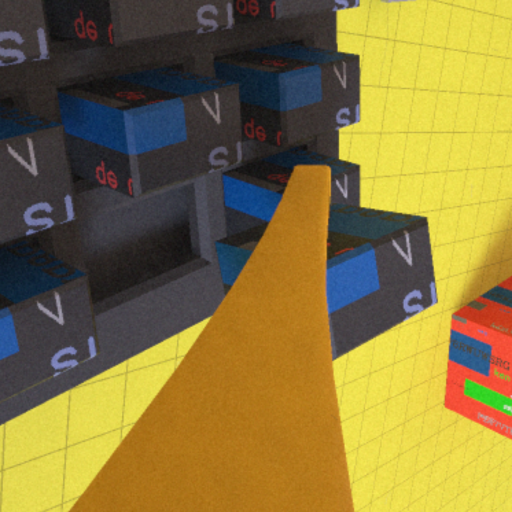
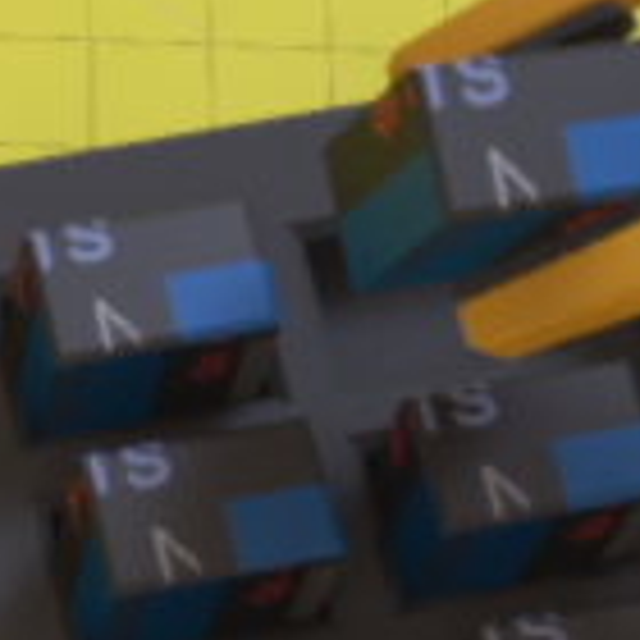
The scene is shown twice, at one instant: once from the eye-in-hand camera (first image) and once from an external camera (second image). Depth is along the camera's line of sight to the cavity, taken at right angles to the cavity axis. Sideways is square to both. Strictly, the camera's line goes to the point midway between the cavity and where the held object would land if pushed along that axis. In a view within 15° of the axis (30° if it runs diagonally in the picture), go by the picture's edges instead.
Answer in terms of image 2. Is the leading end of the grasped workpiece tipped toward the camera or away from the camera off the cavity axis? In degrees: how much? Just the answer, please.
Away, 5 degrees
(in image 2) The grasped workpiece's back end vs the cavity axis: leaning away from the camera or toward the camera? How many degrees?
Toward, 5 degrees
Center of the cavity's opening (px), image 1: x=149, y=243
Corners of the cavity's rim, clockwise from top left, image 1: x=82, y=224, x=199, y=184, x=205, y=259, x=95, y=307
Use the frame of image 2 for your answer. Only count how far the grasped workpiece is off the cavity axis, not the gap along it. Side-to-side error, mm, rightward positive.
-2.7 mm
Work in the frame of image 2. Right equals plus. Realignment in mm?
2.7 mm
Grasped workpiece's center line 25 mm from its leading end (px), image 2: x=536, y=136
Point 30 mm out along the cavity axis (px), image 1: x=249, y=289
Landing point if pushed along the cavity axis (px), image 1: x=173, y=216
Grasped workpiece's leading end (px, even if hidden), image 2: x=447, y=207
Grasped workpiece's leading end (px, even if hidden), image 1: x=276, y=259
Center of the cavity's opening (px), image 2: x=441, y=285
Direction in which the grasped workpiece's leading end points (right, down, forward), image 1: [-0.69, -0.09, 0.72]
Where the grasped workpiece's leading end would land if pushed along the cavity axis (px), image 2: x=395, y=326
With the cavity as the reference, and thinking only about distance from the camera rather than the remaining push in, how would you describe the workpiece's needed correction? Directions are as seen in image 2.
Further from the camera
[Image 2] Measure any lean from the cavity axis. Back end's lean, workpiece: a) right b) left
a
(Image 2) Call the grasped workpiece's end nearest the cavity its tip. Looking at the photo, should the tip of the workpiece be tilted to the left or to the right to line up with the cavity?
To the right.
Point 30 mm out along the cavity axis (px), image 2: x=495, y=167
